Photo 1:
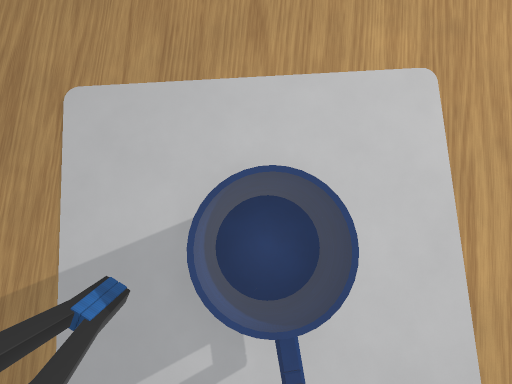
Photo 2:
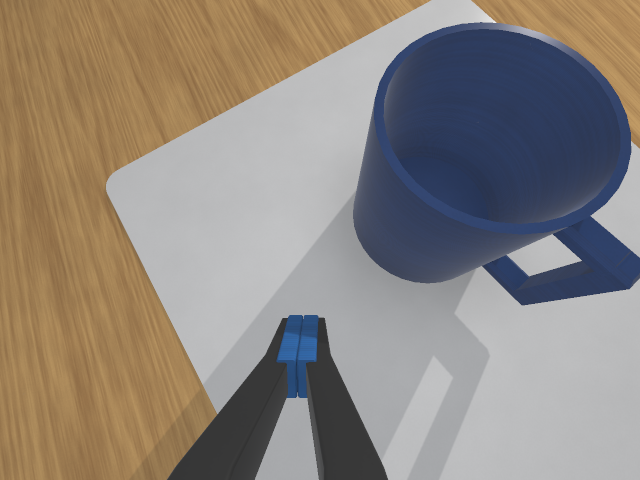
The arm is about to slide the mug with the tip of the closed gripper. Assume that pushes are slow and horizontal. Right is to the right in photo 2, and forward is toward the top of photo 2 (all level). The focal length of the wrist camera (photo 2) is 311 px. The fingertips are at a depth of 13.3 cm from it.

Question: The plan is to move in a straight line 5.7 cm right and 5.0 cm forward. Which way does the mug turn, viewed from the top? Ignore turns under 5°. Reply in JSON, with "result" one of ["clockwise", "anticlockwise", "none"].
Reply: {"result": "none"}

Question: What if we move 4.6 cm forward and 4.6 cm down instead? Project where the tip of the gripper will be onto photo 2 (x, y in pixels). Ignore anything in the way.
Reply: [310, 254]

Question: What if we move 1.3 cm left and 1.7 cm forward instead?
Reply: [274, 290]

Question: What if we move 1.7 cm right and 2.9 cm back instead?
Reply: [344, 406]

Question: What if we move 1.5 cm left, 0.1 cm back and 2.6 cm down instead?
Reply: [277, 332]

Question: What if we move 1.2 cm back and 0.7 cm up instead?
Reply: [302, 361]

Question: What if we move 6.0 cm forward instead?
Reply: [305, 201]

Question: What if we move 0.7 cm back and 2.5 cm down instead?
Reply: [307, 345]
